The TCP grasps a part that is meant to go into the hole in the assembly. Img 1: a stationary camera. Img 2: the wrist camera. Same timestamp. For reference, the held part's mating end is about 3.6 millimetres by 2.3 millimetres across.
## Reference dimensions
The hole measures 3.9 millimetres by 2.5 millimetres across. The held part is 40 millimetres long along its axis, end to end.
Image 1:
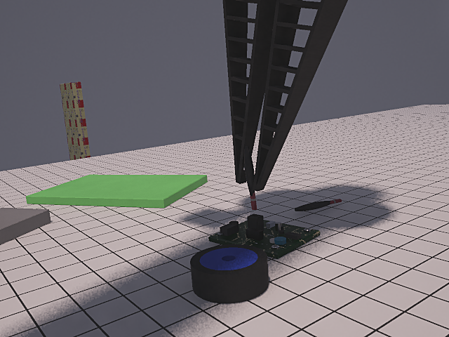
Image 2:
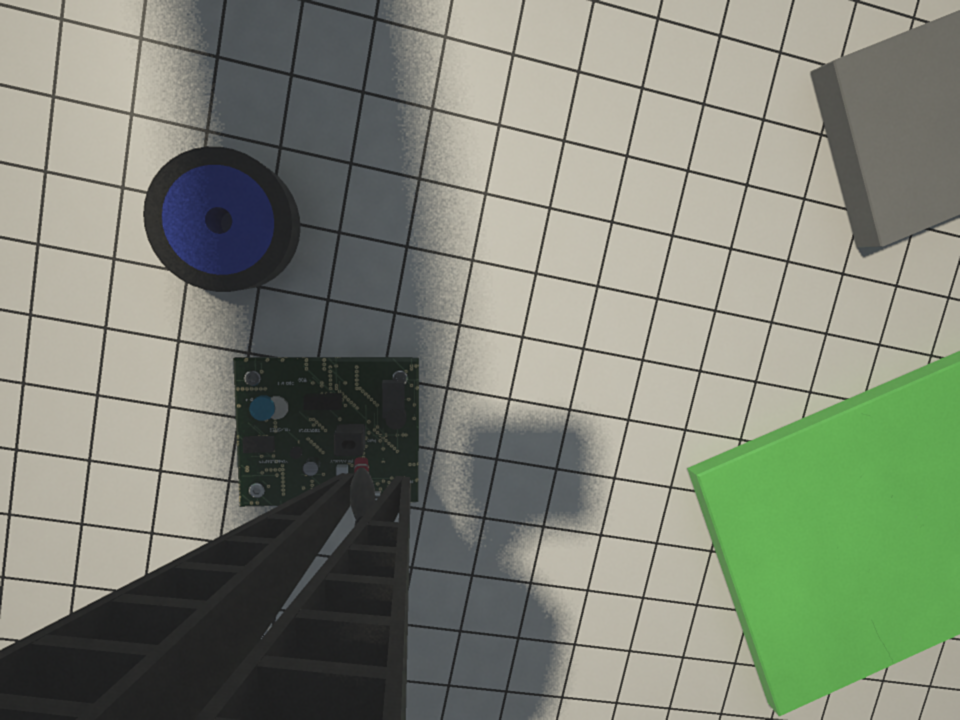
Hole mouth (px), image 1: (255, 215)
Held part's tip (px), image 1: (254, 209)
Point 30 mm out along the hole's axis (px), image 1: (252, 168)
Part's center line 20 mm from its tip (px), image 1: (250, 178)
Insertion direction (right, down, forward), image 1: [0.07, 0.98, 0.18]
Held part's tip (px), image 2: (361, 461)
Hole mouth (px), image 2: (348, 444)
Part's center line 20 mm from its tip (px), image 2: (362, 487)
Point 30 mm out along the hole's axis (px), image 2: (336, 482)
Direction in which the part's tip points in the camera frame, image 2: [-0.20, -0.16, 0.97]
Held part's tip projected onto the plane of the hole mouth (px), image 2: (361, 458)
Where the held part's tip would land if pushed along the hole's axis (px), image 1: (254, 213)
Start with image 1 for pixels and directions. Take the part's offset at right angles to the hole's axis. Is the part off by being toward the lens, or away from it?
Away from the lens, 5.3 mm.
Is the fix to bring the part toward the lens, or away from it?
Toward the lens, 5.3 mm.
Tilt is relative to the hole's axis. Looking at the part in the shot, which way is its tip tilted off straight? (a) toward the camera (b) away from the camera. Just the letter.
a
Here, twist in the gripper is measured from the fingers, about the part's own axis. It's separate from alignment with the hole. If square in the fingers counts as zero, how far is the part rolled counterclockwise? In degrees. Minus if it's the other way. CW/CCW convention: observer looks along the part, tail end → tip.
0
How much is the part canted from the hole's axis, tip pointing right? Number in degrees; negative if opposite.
4
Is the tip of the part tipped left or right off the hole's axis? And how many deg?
4° right
